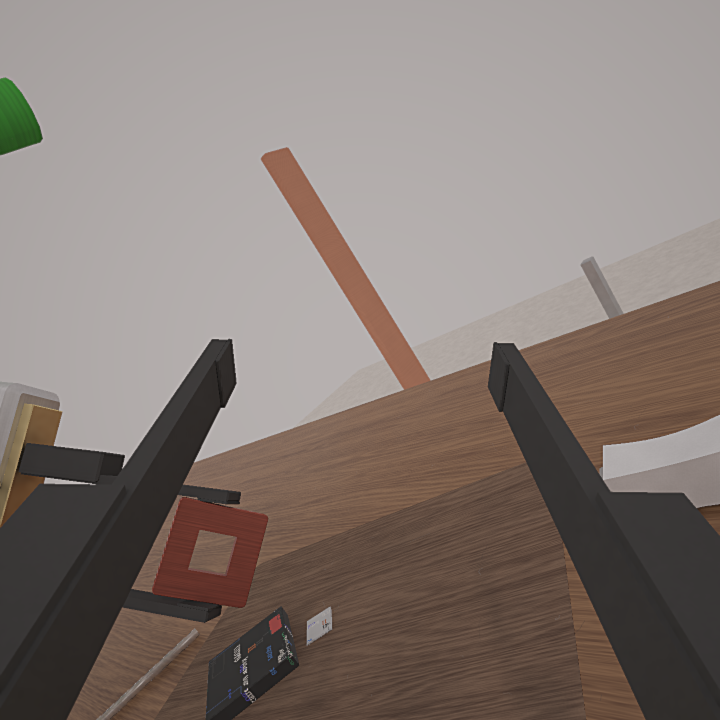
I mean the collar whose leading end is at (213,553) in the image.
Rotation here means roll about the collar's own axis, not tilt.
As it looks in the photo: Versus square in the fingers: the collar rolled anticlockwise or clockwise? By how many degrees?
6 degrees clockwise
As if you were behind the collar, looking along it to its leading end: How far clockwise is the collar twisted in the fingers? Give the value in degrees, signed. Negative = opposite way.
-6
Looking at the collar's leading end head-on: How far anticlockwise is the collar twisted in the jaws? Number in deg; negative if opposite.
-6
